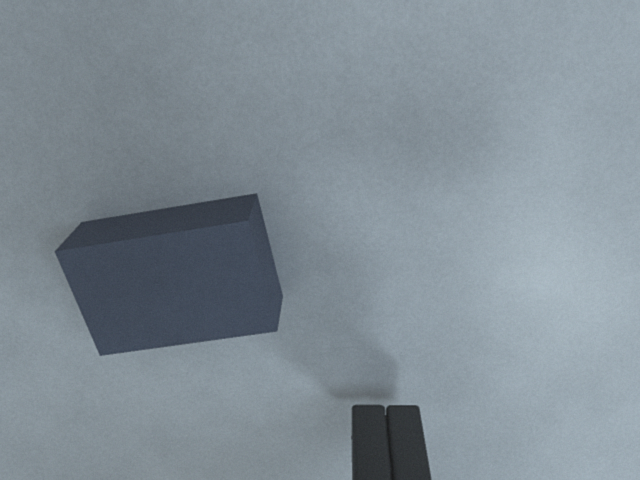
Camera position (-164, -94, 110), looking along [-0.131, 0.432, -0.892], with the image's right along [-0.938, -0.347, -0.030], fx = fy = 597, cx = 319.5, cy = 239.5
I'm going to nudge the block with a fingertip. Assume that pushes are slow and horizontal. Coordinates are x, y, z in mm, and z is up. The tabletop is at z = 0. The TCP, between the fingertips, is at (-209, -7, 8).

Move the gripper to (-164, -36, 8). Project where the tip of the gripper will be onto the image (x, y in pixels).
(233, 250)

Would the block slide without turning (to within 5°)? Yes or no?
No

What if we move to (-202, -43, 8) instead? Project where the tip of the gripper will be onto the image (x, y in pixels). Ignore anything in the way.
(427, 282)

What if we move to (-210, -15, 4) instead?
(401, 383)

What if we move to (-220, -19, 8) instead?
(454, 397)

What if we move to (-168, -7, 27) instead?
(191, 434)
